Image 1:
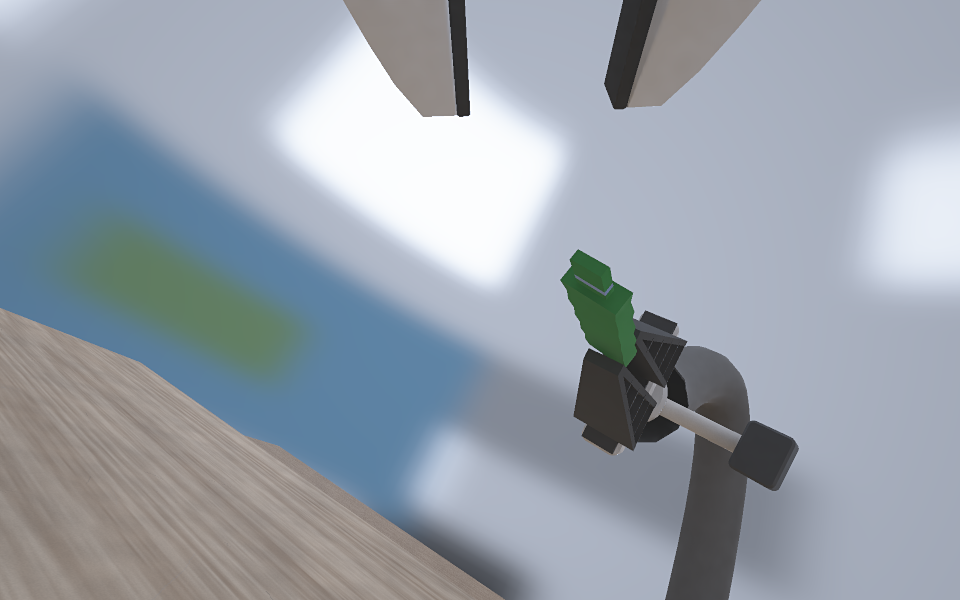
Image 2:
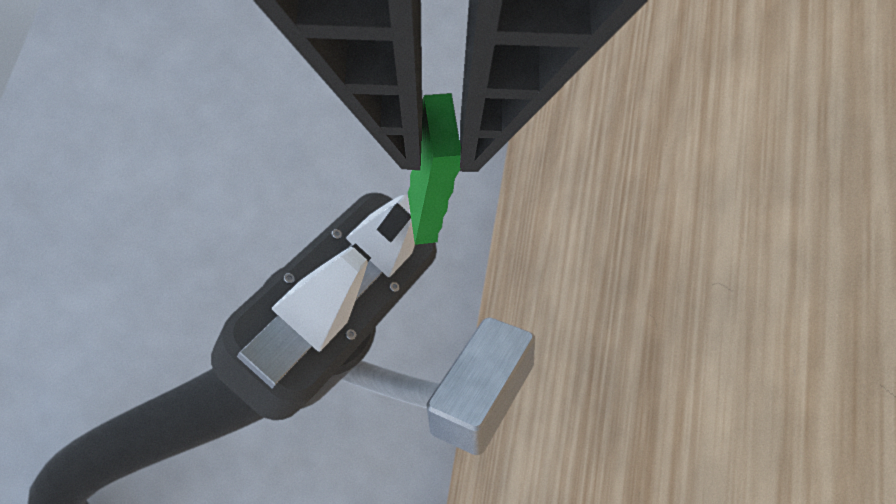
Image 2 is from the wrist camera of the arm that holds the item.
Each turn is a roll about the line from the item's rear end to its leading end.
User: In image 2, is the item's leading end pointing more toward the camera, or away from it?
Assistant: Away
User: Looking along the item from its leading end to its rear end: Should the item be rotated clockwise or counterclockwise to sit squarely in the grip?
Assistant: Counterclockwise
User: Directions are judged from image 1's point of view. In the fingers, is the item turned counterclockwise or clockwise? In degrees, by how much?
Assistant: 10° clockwise
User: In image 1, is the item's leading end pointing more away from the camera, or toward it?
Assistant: Toward
